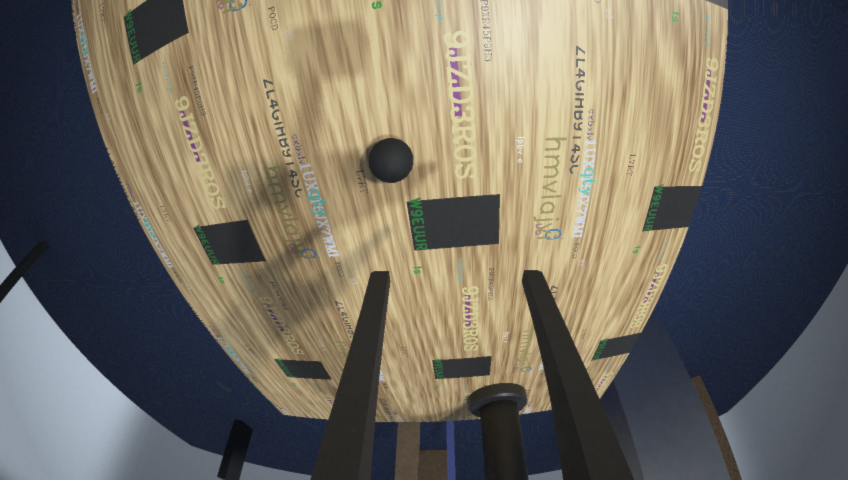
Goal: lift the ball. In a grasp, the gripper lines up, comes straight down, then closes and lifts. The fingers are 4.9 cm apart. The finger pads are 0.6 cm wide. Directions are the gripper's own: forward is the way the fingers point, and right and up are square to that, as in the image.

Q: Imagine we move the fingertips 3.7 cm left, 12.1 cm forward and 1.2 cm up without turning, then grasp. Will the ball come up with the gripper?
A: No.

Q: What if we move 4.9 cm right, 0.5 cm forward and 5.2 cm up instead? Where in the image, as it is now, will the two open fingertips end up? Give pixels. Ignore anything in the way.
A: (543, 134) and (665, 149)

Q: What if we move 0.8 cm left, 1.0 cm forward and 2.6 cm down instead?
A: (379, 304) and (490, 304)

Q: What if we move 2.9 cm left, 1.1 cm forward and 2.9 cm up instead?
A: (307, 191) and (445, 188)

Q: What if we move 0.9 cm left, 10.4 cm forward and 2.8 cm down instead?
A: (394, 203) and (467, 203)
